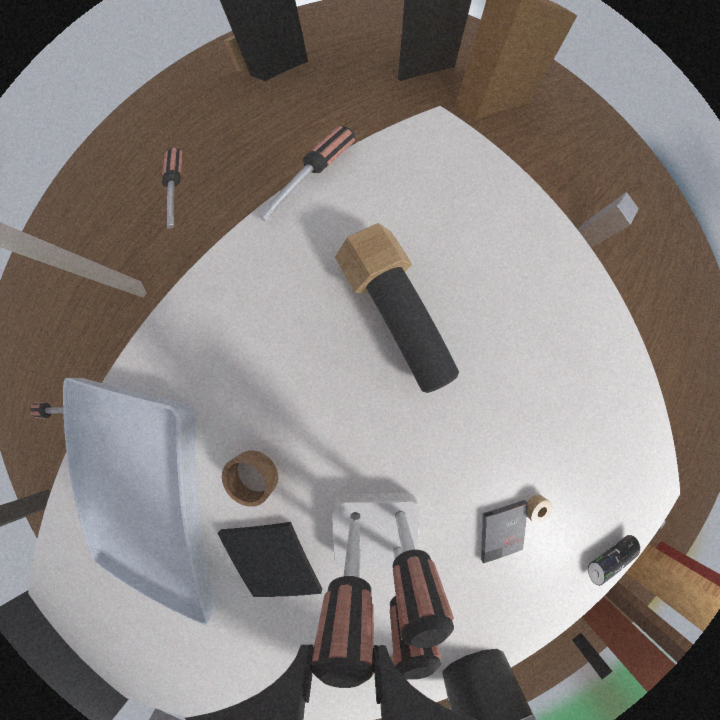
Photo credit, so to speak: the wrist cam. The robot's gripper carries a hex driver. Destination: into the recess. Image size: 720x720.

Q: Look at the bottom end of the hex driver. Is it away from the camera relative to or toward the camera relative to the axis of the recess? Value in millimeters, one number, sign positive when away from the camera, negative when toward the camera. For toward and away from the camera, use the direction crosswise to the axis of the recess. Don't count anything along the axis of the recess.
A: 1.9
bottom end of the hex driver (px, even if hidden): [354, 524]
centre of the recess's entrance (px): [355, 516]
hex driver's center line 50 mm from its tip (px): [350, 575]
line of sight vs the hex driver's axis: 31.6°
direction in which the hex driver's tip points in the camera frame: [0.05, 0.03, 1.00]
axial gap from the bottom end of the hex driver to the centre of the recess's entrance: 8.1 mm
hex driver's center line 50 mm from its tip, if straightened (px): [350, 575]
